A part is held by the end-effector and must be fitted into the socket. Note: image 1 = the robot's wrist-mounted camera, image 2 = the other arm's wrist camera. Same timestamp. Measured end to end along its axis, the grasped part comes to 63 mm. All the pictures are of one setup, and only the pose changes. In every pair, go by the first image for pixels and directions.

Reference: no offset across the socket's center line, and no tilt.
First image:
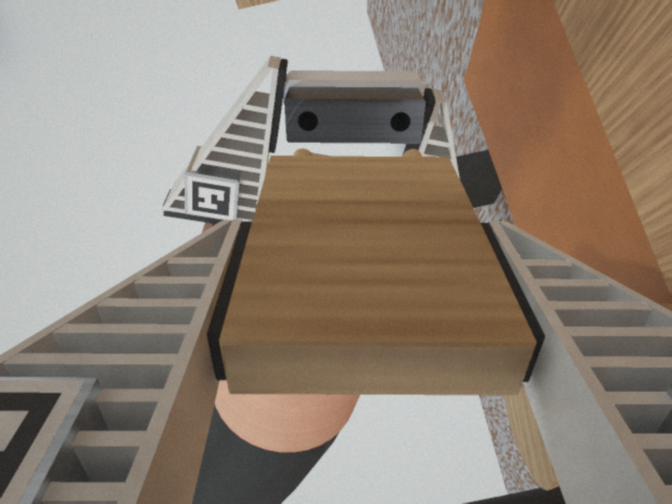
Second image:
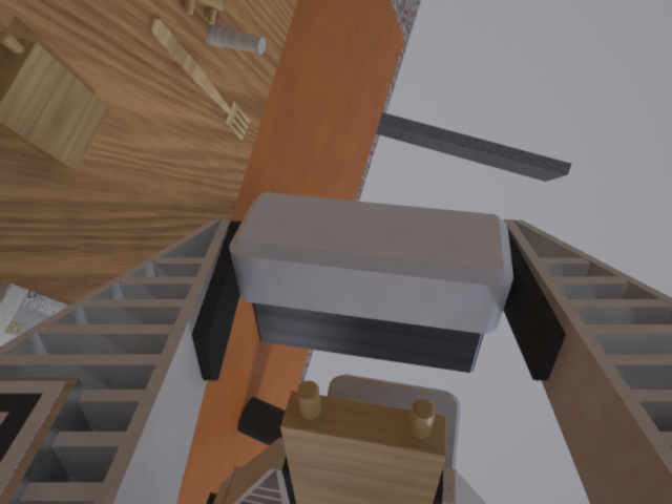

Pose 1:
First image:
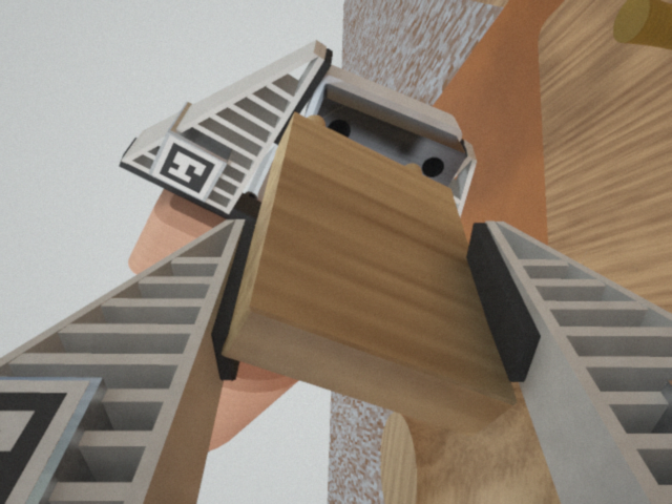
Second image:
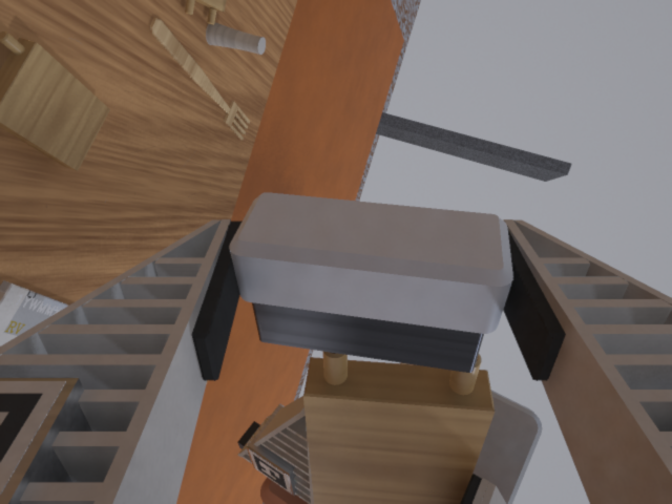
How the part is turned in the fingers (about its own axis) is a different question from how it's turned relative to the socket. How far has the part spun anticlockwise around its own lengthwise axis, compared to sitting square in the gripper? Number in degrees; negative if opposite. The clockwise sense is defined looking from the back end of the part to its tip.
-26.9
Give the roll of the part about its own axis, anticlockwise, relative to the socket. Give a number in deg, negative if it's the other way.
-5.4
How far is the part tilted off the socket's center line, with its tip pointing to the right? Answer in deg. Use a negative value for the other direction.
+1.3
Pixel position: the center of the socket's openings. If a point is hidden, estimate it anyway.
(387, 149)
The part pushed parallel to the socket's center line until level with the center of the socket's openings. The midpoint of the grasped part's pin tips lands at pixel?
(363, 137)

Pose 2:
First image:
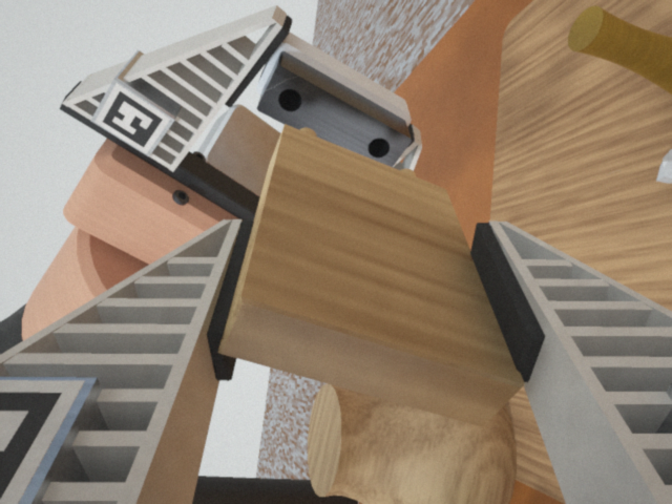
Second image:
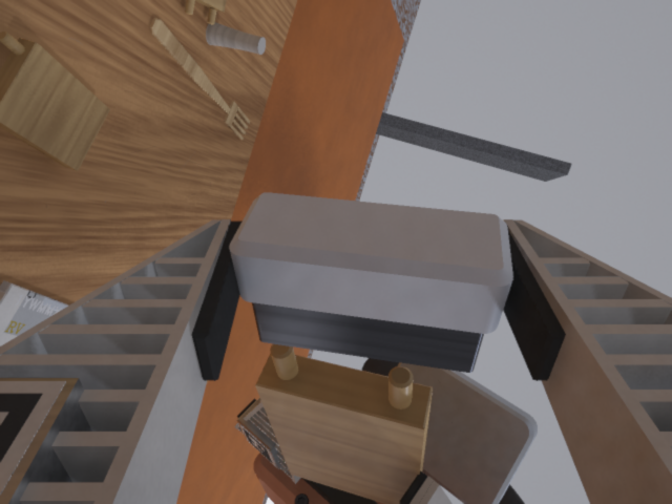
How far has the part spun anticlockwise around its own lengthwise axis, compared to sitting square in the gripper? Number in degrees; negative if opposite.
-22.7
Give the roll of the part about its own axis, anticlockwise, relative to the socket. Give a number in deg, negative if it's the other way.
+6.8
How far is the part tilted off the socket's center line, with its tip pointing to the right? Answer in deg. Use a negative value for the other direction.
+0.2
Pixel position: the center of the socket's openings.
(336, 125)
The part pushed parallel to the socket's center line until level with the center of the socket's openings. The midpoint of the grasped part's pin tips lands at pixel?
(355, 135)

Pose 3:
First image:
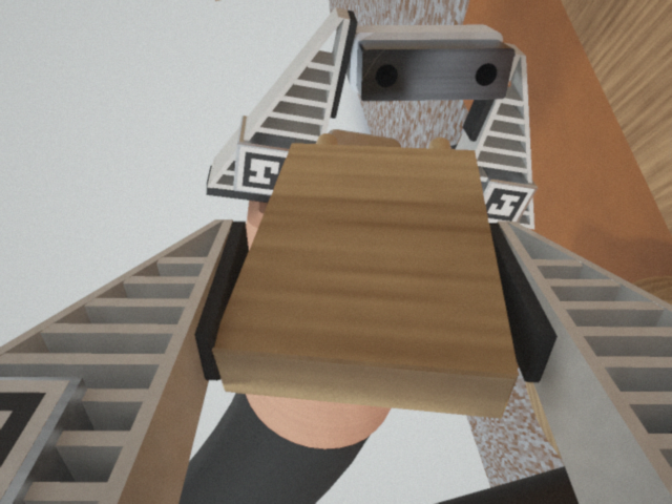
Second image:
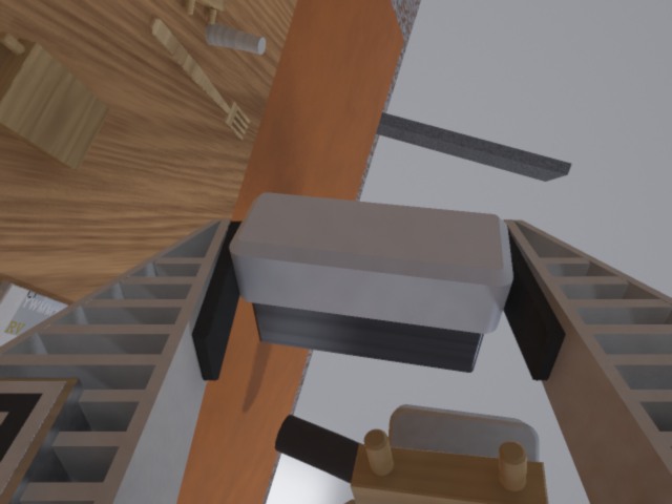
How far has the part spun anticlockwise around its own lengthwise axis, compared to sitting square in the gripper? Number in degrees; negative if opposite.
+1.8
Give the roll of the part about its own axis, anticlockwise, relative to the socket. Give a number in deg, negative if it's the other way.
+1.7
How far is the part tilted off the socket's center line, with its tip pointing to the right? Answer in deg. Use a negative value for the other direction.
+11.3
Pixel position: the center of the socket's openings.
(436, 75)
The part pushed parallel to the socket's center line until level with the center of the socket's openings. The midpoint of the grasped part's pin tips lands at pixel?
(371, 115)
